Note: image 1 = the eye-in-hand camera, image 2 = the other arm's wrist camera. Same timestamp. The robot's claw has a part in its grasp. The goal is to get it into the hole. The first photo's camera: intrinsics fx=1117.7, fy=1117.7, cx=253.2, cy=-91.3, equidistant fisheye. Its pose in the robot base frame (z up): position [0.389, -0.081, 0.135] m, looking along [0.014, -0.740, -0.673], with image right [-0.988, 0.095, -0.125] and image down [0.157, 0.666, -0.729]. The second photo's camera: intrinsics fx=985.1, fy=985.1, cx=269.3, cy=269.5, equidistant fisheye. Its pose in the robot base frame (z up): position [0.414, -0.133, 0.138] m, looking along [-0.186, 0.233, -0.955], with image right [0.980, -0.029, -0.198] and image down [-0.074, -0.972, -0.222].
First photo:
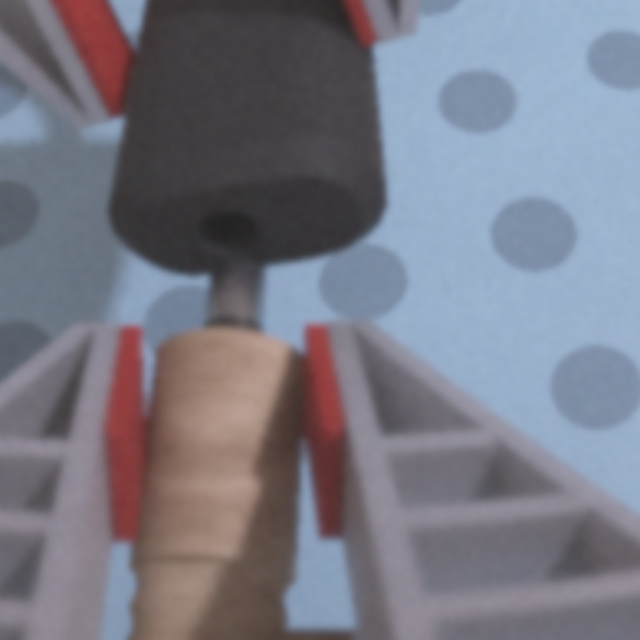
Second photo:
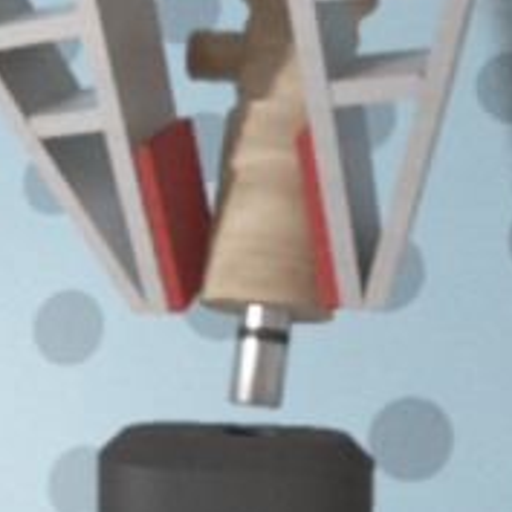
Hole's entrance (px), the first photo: x=229, y=233
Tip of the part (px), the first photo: x=238, y=270
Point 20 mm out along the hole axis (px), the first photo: x=217, y=445
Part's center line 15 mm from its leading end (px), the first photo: x=223, y=443
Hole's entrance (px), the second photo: x=253, y=431
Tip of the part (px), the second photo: x=254, y=405
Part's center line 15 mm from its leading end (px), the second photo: x=276, y=234
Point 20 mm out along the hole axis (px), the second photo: x=258, y=189
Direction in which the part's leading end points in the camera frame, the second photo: [-0.12, 0.97, -0.18]
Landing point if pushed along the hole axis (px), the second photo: x=253, y=427
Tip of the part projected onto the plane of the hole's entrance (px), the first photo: x=239, y=253

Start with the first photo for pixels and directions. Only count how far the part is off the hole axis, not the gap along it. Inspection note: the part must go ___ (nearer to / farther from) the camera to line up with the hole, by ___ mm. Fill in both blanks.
Nearer to, 2.3 mm

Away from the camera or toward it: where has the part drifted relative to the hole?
Away from it

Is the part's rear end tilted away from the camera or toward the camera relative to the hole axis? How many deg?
11 degrees away

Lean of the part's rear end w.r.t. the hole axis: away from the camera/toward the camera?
Away

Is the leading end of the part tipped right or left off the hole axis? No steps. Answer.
Right

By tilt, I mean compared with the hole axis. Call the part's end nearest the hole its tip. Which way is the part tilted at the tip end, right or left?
Right

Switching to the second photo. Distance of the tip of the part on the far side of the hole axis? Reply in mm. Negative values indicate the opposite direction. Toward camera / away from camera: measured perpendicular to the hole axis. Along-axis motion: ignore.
+2.5
